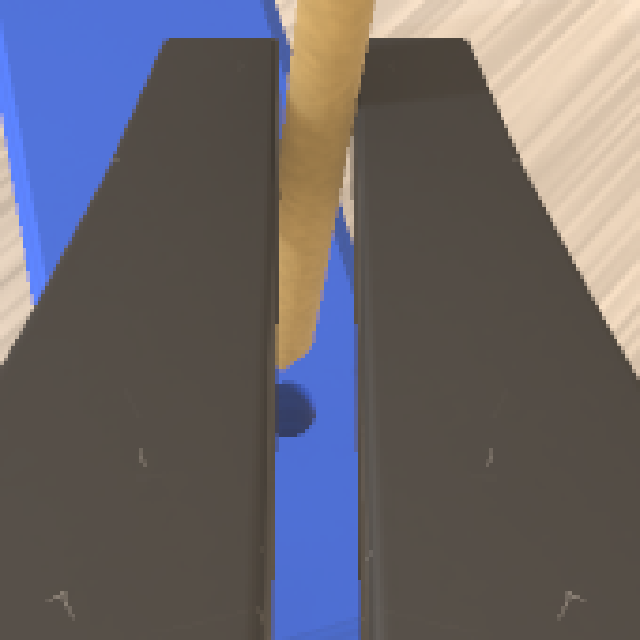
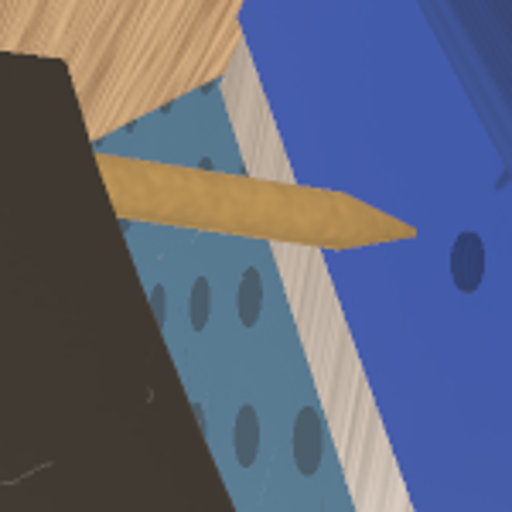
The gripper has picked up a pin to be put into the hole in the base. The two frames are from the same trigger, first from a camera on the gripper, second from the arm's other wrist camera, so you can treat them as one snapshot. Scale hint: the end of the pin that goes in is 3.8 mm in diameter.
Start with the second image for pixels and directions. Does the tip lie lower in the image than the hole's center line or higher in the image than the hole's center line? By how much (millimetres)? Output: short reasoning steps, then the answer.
Tip at (414, 232), hole at (467, 261)
Gap along the axis ≈ 3.2 mm
Pushed straight in, it lands at (457, 238)
Its miss has a component of 21.6 px up in the image
Scale that way ≈ 15.09 px/mm
Offset = 21.6 / 15.09 = 1.4 mm
Answer: 1.4 mm higher
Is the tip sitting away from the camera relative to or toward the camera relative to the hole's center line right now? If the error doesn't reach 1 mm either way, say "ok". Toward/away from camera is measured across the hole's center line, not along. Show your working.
The second image: tip at (414, 232), hole at (467, 261)
The first image: tip at (282, 366), hole at (288, 409)
Let g be the gap along the axis, d the offset away from the second image's camera, and s the offset downward in the second image
s ≈ -1.4 mm
In the second image it looks 3.4 mm out along the axis: 0.85 g + 0.52 d = 3.4
In the first image it looks -0.4 mm across the axis (right is positive): -0.84 d - 0.55 s = -0.4
Solving: g = 3.1 mm, d = 1.4 mm
Answer: away
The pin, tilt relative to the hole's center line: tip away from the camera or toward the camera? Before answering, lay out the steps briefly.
If it were straight, the pin would be seen about 60° from end-on
It's seen about 56° from end-on
Its rear end leans 60 - 56 = 4° toward the camera, so its tip points away from the camera
Answer: away
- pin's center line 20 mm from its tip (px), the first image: (300, 242)
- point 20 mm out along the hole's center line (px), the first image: (284, 286)
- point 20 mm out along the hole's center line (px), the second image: (185, 225)
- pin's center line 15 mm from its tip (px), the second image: (213, 201)
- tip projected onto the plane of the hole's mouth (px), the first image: (282, 384)
